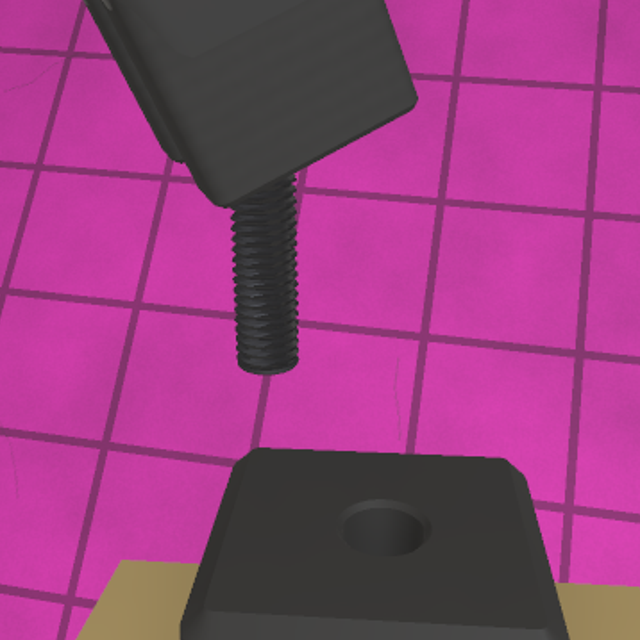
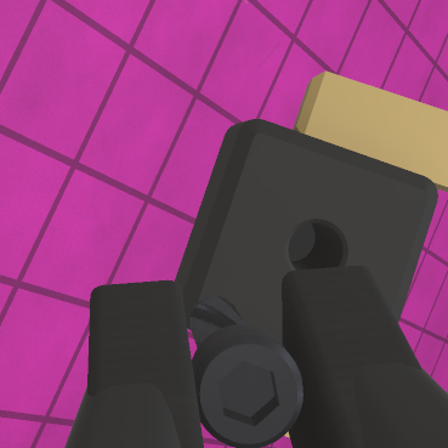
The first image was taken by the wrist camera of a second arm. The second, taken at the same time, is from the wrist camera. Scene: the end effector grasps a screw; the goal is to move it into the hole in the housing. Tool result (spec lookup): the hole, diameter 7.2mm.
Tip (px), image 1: (267, 363)
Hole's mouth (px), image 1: (383, 526)
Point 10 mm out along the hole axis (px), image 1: (387, 425)
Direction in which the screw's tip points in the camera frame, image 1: [0.00, 0.91, 0.41]
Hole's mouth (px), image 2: (316, 250)
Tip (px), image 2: (214, 320)
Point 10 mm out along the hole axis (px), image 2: (333, 259)
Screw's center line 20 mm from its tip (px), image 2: (232, 359)
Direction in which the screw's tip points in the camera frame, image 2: [-0.02, 0.08, 1.00]
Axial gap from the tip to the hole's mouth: 10 mm
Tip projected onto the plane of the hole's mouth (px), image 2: (207, 306)
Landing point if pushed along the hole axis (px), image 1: (270, 454)

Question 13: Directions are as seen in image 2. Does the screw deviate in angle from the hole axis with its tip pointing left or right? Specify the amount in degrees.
0.0°

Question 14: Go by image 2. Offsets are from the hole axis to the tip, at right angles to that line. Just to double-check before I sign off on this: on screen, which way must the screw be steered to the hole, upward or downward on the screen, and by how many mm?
Upward, 7 mm

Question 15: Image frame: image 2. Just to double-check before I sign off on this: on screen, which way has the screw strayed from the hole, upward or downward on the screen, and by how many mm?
Downward, 7 mm

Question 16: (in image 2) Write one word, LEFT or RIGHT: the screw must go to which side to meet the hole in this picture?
RIGHT

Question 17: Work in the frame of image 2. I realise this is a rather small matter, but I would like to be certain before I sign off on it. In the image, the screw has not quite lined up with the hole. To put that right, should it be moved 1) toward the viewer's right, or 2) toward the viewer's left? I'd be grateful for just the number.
1

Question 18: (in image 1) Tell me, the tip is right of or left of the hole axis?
Left

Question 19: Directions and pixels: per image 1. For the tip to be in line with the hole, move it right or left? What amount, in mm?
10 mm right

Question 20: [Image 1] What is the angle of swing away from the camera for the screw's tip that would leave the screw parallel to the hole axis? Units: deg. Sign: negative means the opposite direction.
0.0
